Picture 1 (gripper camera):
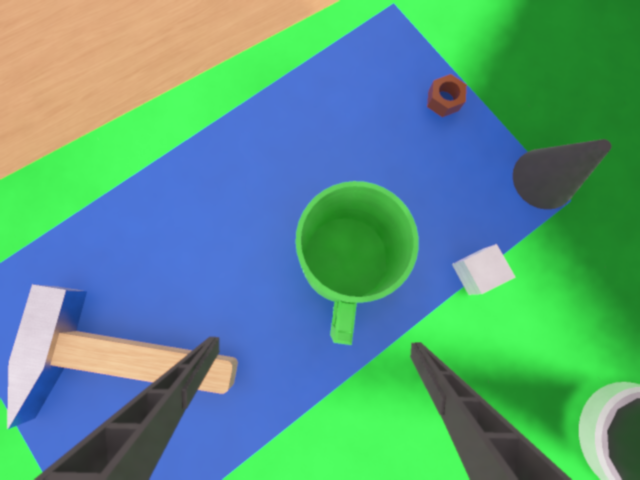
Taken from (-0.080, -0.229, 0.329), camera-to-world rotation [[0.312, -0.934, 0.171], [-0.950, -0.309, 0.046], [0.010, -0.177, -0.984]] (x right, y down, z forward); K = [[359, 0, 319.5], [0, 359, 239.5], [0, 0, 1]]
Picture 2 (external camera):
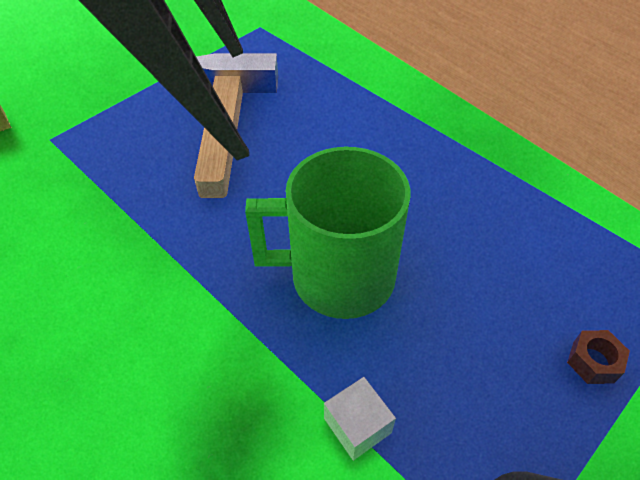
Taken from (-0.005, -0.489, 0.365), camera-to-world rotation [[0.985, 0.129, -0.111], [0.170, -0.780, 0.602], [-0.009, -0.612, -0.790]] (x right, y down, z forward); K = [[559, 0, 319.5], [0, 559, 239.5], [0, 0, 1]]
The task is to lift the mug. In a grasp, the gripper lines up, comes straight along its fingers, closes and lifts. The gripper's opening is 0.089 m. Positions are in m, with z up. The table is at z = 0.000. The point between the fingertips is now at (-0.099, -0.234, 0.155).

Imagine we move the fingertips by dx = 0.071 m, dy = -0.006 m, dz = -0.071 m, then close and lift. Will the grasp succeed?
Yes.

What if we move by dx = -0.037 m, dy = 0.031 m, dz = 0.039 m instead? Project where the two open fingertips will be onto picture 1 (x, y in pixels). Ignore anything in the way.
(67, 434) and (324, 440)

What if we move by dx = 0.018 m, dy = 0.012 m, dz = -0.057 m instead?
(235, 299) and (376, 303)
